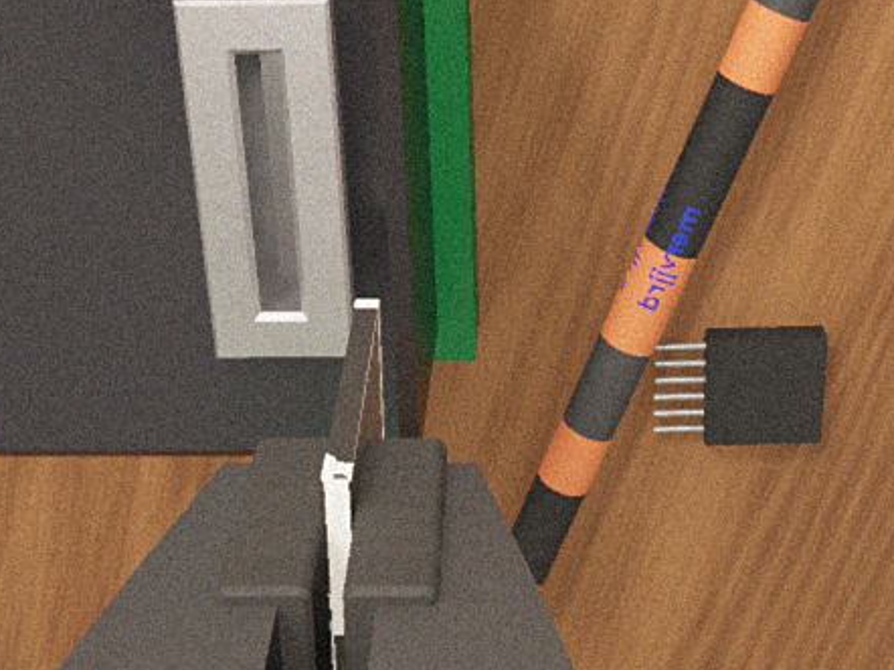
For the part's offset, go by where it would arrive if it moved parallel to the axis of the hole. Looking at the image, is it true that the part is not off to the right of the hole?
No
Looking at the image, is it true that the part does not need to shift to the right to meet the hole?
Yes
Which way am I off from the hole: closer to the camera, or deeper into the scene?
Deeper into the scene.
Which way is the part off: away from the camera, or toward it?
away
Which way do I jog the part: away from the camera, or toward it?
toward
